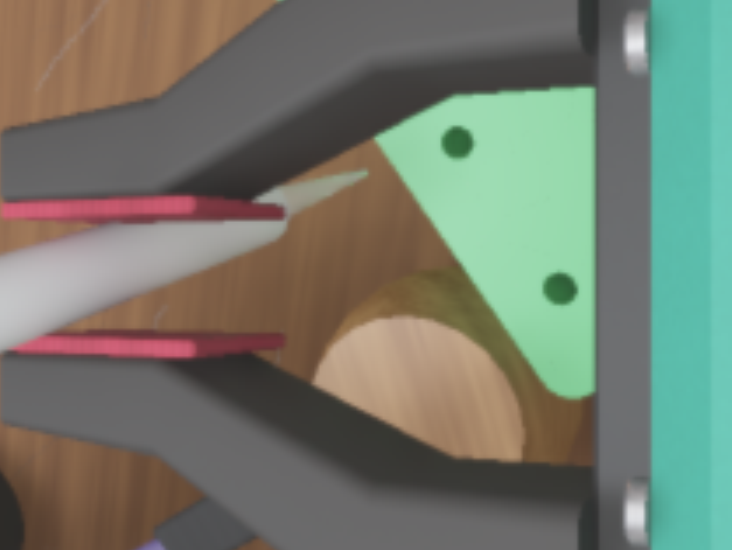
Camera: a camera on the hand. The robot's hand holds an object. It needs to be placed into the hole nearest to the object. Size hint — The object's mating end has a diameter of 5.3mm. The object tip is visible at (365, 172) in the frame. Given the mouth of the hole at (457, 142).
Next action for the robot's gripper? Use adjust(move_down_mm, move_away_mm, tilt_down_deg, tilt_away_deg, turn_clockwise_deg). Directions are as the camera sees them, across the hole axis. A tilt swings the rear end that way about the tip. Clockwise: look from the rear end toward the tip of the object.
adjust(0.5, -0.1, 0, 0, 0)
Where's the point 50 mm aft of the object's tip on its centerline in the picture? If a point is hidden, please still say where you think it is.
(217, 225)
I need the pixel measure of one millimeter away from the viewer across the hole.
5.3
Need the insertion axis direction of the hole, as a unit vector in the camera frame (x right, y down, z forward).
[0.52, -0.20, 0.83]
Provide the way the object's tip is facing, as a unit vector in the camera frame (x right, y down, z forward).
[0.52, -0.20, 0.83]
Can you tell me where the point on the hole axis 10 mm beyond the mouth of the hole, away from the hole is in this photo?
(439, 149)
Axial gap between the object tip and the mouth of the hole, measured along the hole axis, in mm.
44.9 mm
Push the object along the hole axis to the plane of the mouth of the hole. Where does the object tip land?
(455, 140)
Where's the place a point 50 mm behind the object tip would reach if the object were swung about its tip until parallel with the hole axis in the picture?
(217, 225)
